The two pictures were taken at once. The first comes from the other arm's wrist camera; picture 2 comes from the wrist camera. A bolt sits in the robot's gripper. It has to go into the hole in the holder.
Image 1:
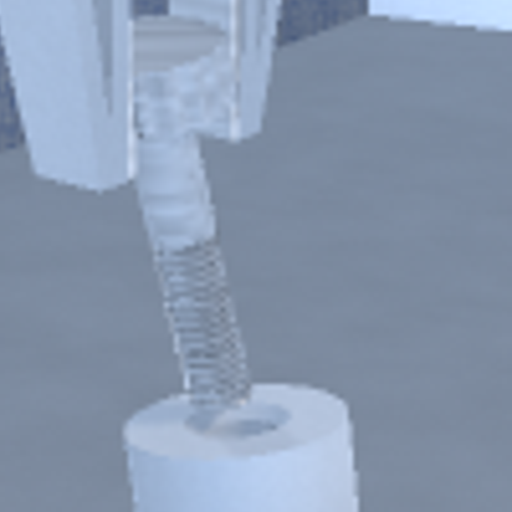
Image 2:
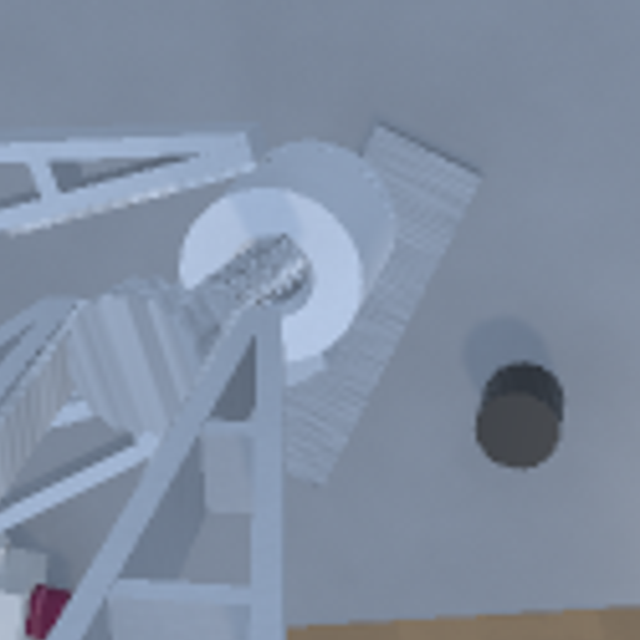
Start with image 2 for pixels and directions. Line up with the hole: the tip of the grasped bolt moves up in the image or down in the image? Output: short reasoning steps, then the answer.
Tip at (282, 258), hole at (271, 276)
Gap along the axis ≈ 1.4 mm
Pushed straight in, it lands at (285, 255)
Its miss has a component of 21.7 px up in the image
Scale that way ≈ 8.62 px/mm
Offset = 21.7 / 8.62 = 2.5 mm
Answer: down
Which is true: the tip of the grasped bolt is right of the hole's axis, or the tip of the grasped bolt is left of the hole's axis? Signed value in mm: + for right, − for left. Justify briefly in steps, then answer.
Tip at (282, 258), hole at (271, 276)
Gap along the axis ≈ 1.4 mm
Pushed straight in, it lands at (285, 255)
Its miss has a component of 15.6 px right
Scale that way ≈ 8.94 px/mm
Offset = 15.6 / 8.94 = 1.7 mm
Answer: 1.7
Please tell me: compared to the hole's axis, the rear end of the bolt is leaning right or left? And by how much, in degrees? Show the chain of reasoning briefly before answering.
Tip at (282, 258)
30 mm back along its center line: (155, 350)
If it were straight, that would be at (215, 344)
The difference has a component of 63.0 px left
At about 10.43 px/mm, that's 63.0 / 10.43 = 6.0 mm
Its rear end leans asin(6.0 / 30) = 12° that way, so its tip points right
Answer: 12° left
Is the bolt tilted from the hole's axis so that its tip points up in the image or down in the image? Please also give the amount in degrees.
2° up
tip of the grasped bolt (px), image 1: (221, 397)
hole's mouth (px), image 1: (237, 419)
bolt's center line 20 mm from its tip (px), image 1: (176, 203)
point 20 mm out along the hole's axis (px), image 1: (210, 209)
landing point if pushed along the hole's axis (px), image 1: (223, 411)
